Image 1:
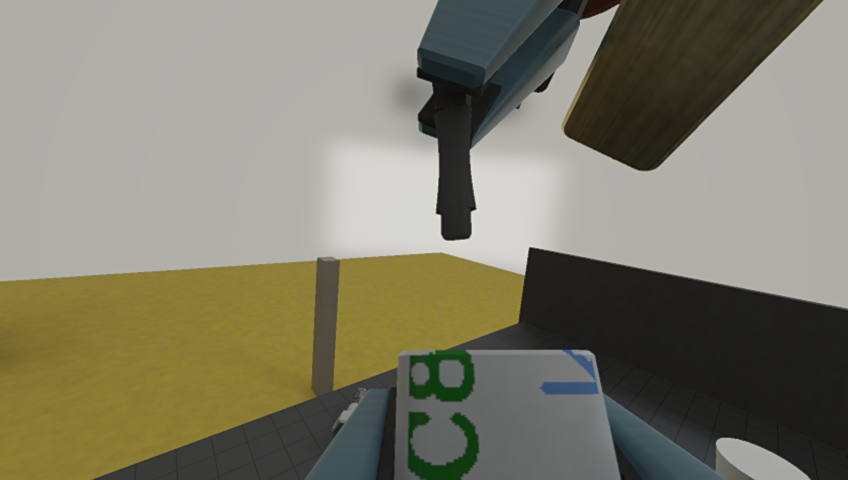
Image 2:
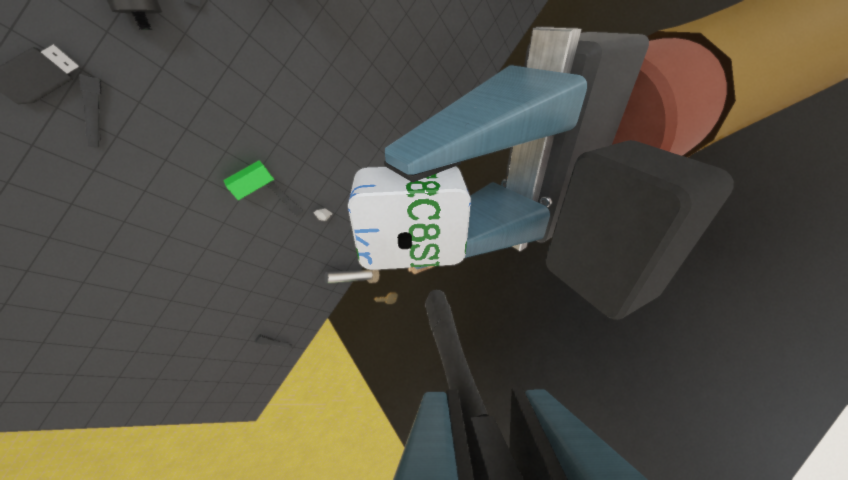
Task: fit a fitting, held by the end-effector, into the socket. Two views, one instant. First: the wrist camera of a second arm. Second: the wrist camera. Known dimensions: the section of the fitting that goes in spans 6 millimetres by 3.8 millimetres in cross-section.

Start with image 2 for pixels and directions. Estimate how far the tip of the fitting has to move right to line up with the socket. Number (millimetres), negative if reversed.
-6
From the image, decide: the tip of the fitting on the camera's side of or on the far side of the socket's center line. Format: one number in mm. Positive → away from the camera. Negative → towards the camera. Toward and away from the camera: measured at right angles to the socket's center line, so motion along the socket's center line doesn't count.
+1
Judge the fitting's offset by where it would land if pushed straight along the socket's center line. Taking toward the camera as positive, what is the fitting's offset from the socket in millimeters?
-1 mm
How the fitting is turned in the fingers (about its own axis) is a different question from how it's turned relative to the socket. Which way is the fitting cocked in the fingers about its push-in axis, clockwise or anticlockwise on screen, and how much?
clockwise, 21°
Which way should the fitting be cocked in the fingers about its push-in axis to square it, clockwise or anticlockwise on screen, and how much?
anticlockwise, 21°
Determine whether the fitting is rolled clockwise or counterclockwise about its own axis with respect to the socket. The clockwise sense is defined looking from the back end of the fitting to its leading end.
Clockwise
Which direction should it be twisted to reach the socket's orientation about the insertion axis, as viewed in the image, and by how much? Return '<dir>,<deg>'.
counterclockwise,21
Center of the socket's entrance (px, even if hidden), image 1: [464, 356]
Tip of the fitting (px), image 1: [456, 238]
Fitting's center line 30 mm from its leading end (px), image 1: [452, 106]
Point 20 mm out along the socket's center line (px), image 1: [459, 254]
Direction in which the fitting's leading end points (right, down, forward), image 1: [0.00, 0.96, -0.28]
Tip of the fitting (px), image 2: [433, 297]
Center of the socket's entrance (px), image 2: [404, 241]
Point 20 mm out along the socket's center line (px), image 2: [407, 292]
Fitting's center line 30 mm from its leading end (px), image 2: [476, 435]
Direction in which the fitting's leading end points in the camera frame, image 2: [-0.20, -0.60, 0.77]
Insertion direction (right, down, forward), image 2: [-0.08, -0.61, 0.79]
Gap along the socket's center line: 21 mm
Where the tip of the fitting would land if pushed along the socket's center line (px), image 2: [426, 243]
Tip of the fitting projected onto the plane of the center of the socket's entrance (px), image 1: [461, 354]
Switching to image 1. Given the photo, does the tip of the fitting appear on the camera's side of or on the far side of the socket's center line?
Camera's side
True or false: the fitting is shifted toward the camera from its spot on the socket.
True
